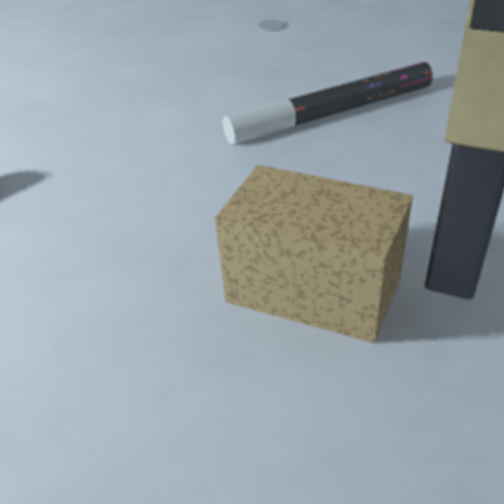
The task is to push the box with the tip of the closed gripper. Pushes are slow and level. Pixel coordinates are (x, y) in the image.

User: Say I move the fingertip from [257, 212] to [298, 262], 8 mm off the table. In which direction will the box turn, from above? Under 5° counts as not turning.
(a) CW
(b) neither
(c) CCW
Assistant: c
